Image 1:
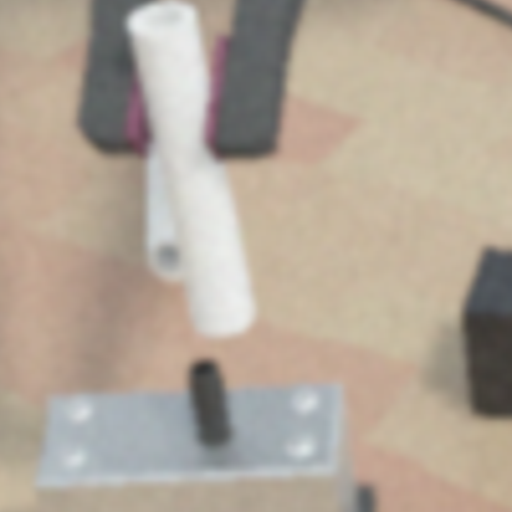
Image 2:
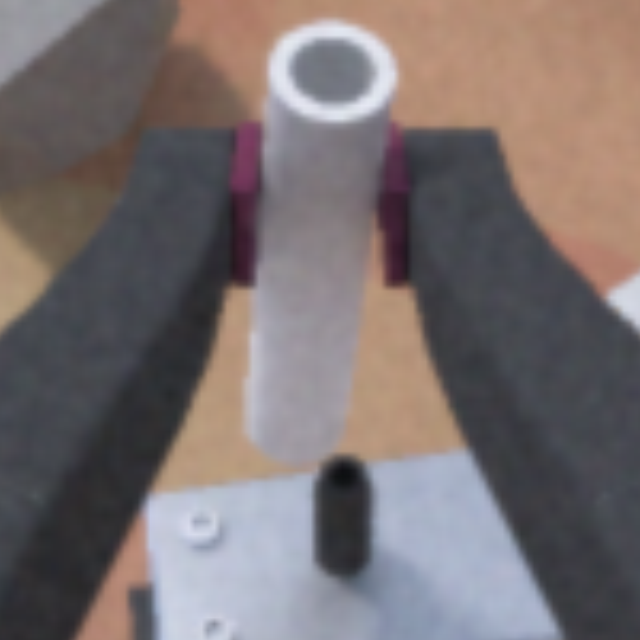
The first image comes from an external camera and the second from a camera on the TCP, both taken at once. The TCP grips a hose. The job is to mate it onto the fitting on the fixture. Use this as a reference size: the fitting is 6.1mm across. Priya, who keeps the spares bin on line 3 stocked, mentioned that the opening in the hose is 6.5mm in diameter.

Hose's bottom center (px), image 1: (224, 320)
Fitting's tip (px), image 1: (203, 367)
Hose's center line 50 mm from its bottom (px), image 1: (163, 24)
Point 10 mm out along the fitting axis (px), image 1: (194, 314)
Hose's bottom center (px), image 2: (295, 420)
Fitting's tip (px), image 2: (343, 475)
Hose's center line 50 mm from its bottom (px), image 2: (331, 79)
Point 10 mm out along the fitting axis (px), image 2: (344, 415)
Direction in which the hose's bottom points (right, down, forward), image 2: [-0.06, 0.71, 0.70]
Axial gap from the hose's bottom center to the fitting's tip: 9.2 mm
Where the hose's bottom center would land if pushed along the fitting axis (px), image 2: (296, 475)
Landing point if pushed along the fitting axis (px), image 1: (231, 368)
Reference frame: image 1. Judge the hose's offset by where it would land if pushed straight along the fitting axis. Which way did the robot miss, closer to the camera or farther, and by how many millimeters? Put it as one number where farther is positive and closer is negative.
-1.5 mm
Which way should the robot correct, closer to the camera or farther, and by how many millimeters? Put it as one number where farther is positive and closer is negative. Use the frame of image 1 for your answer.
+1.5 mm
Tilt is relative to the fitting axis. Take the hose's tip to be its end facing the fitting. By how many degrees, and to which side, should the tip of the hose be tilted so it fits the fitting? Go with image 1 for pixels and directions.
2° to the left
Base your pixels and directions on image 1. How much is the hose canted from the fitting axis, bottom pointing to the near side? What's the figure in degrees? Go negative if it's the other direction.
5
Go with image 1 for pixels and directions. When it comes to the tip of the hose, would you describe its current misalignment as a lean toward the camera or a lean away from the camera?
Toward
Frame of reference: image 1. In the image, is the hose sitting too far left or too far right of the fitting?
Right
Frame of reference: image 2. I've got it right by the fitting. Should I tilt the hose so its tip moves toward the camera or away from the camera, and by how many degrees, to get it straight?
Tip toward the camera, 4°
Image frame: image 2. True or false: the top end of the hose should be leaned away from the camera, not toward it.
True
